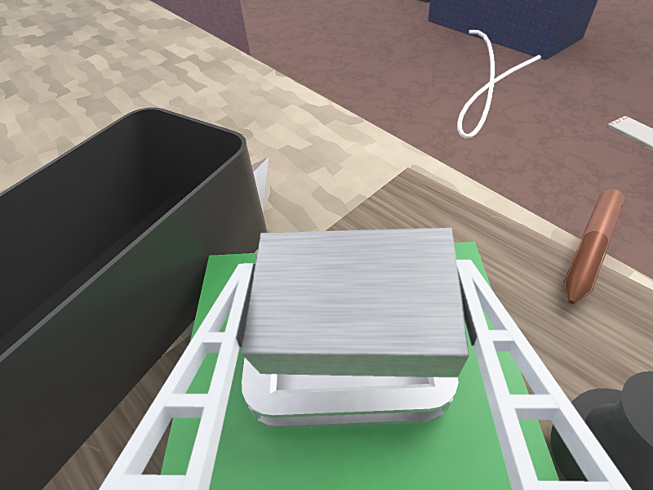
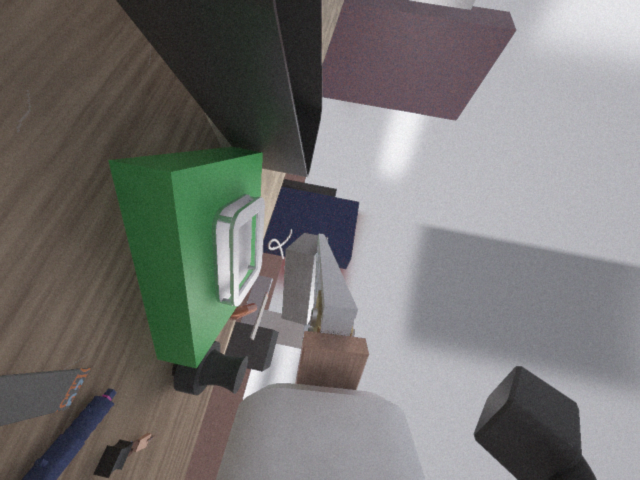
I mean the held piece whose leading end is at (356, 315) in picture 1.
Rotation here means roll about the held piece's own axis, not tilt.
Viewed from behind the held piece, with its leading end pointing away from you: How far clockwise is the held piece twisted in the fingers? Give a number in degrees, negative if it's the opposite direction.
2
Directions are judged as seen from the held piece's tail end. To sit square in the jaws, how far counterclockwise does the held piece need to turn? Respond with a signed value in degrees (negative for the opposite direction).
2
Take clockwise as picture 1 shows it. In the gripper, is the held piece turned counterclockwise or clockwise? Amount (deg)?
clockwise, 2 degrees
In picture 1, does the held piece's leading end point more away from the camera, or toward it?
away
